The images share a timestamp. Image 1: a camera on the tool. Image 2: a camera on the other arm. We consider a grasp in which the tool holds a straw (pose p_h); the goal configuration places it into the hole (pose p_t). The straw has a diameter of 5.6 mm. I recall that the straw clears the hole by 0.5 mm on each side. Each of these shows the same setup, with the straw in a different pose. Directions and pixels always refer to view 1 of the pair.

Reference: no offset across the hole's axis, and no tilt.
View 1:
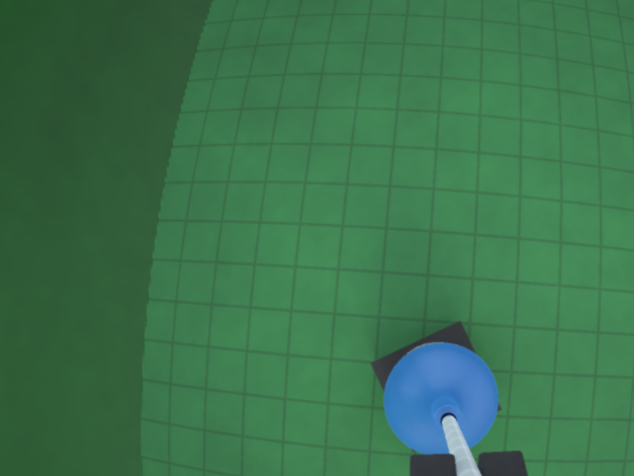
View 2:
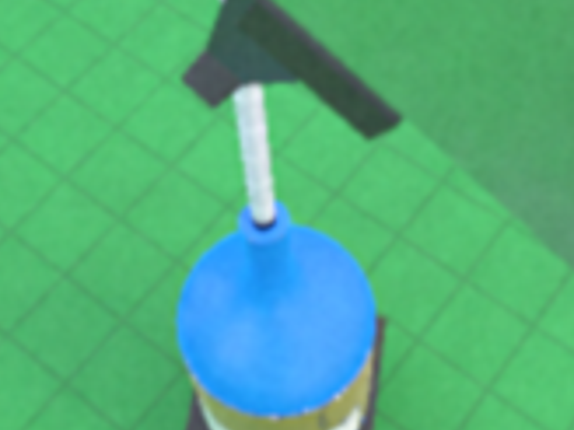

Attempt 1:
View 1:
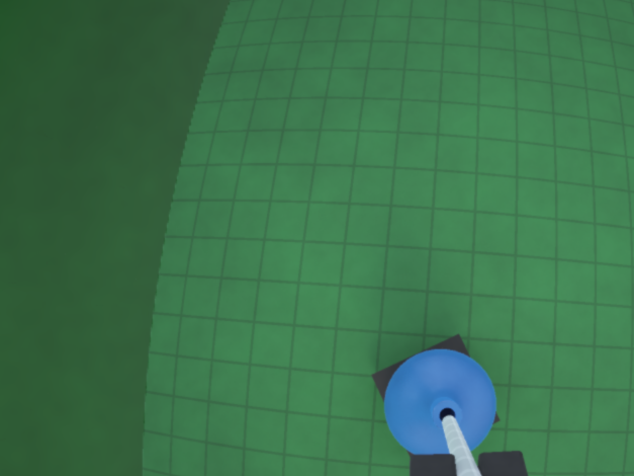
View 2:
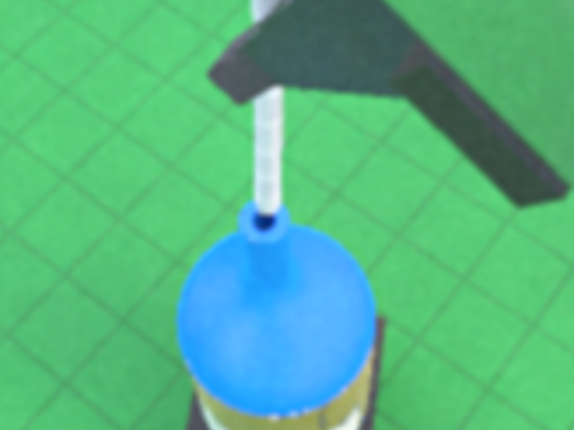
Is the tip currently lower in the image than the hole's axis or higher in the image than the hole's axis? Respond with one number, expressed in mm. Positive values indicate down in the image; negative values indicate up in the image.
1.8
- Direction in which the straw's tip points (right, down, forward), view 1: [0.02, 0.07, 1.00]
